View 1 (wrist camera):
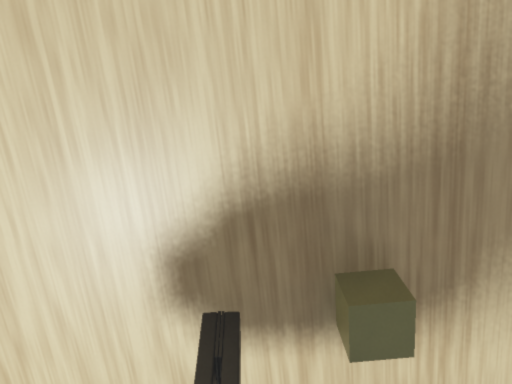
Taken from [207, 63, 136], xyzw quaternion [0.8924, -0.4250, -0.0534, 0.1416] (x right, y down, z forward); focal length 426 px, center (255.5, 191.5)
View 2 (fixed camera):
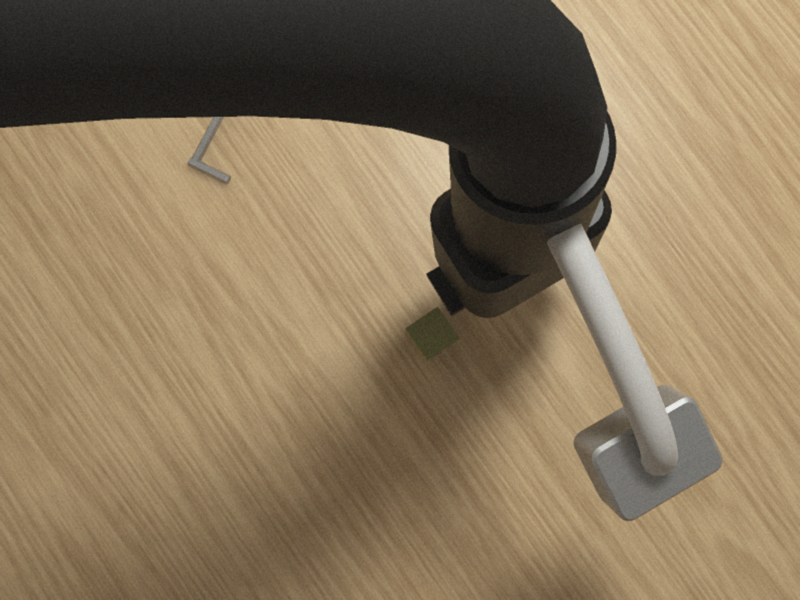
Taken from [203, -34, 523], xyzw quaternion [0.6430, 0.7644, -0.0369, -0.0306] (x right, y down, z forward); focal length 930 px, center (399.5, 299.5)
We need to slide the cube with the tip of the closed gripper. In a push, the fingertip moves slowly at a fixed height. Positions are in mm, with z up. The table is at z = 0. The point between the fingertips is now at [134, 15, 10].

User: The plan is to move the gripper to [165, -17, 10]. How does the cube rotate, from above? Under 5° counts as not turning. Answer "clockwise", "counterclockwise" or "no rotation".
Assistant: no rotation
